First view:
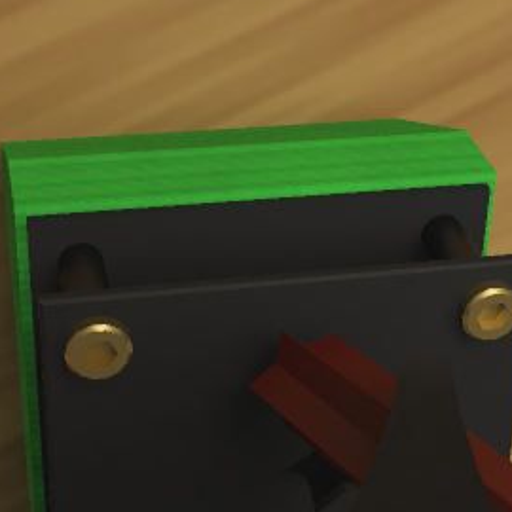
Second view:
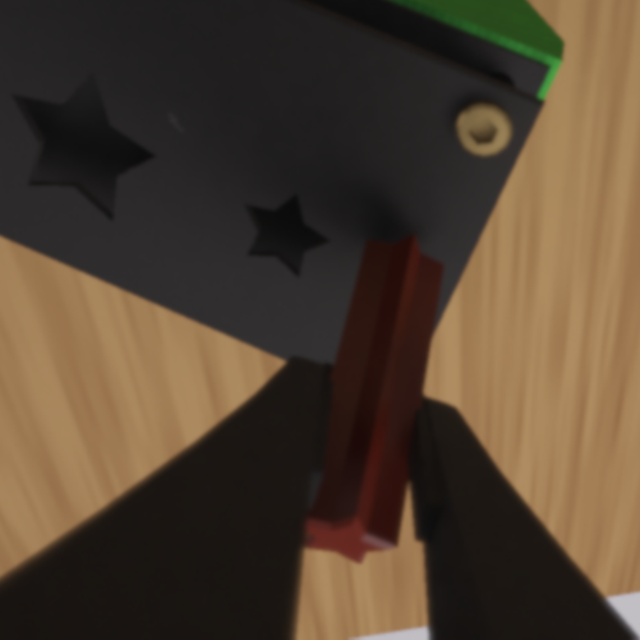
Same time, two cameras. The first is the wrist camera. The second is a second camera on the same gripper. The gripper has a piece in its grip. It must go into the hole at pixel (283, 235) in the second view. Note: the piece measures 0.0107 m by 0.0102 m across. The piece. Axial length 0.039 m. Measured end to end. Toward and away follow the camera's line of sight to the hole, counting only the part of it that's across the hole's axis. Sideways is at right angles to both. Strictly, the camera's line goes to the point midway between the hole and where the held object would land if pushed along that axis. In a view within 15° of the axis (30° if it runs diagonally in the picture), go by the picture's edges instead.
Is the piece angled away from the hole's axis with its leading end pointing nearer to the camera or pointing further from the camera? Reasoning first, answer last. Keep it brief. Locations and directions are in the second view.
Leading end at (402, 257)
30 mm back along its center line: (359, 459)
If it were straight, that would be at (343, 395)
The difference has a component of 58.3 px further from the camera
At about 7.37 px/mm, that's 58.3 / 7.37 = 7.9 mm
Its back end leans asin(7.9 / 30) = 15° that way, so its leading end points nearer to the camera
=> nearer
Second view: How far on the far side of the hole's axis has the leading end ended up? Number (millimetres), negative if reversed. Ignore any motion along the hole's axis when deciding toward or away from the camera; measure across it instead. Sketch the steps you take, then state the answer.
The second view: leading end at (402, 257), hole at (283, 235)
The first view: leading end at (294, 370), hole at (337, 466)
Let g be the gap along the axis, d the offset away from the second view's camera, and s the offset to the right in the second view
s ≈ 15.6 mm
In the second view it looks -6.9 mm out along the axis: 0.54 g + 0.83 d - 0.1 s = -6.9
In the first view it looks -0.5 mm across the axis (right is positive): 0.88 d + 0.47 s = -0.5
Solving: g = 3.8 mm, d = -8.9 mm
=> -8.9
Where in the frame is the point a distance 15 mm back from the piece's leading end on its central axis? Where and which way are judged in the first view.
(372, 432)
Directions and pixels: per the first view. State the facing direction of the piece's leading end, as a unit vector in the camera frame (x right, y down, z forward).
[-0.52, -0.34, 0.78]
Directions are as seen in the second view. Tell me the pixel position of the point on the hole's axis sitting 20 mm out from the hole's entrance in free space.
(229, 308)
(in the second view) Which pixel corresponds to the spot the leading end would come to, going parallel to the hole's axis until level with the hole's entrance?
(408, 244)
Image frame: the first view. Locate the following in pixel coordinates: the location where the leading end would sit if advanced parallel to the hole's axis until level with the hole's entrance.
(286, 349)
